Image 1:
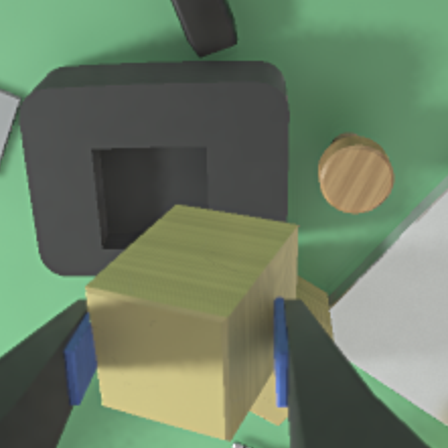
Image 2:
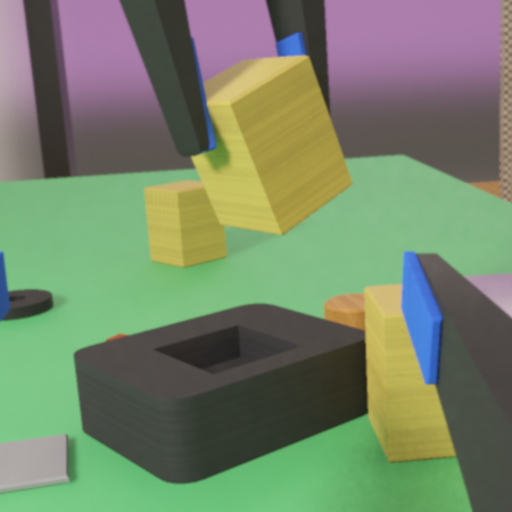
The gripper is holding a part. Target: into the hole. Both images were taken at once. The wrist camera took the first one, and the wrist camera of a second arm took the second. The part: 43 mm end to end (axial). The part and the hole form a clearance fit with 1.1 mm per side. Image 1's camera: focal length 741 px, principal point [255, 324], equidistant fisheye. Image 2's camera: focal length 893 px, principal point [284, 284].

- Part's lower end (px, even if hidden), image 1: [237, 269]
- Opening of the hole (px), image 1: [151, 199]
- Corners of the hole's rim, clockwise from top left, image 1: [91, 149], [206, 146], [209, 248], [102, 249]
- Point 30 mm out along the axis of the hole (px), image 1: [137, 248]
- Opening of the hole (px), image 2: [226, 347]
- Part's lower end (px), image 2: [286, 206]
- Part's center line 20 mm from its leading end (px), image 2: [264, 149]
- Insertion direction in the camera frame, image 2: [0.06, 0.97, 0.25]
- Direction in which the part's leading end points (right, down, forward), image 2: [0.34, 0.83, 0.44]
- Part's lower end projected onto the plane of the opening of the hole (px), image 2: [293, 328]
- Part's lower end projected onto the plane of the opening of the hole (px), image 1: [240, 200]
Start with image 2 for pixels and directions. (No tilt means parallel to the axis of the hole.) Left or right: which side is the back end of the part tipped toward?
Left
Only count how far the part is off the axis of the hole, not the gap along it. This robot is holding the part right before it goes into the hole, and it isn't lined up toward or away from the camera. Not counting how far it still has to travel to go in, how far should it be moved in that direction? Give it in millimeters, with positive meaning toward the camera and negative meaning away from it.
+15.2 mm
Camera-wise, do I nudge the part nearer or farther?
nearer
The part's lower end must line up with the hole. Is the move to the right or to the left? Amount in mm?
21.3 mm left
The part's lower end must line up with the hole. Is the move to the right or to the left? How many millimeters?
21.3 mm left
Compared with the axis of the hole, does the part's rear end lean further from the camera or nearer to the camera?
Nearer
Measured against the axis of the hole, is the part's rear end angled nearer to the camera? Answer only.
Yes
